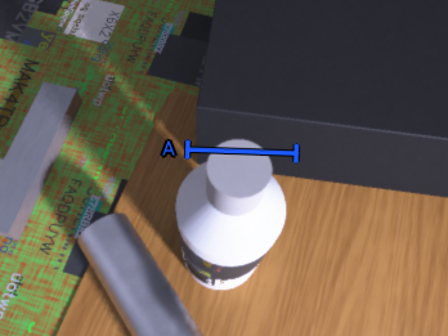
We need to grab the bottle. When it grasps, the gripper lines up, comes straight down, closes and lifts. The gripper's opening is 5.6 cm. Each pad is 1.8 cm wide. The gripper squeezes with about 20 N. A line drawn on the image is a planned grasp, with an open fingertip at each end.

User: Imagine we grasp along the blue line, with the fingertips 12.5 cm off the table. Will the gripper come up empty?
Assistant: Yes.
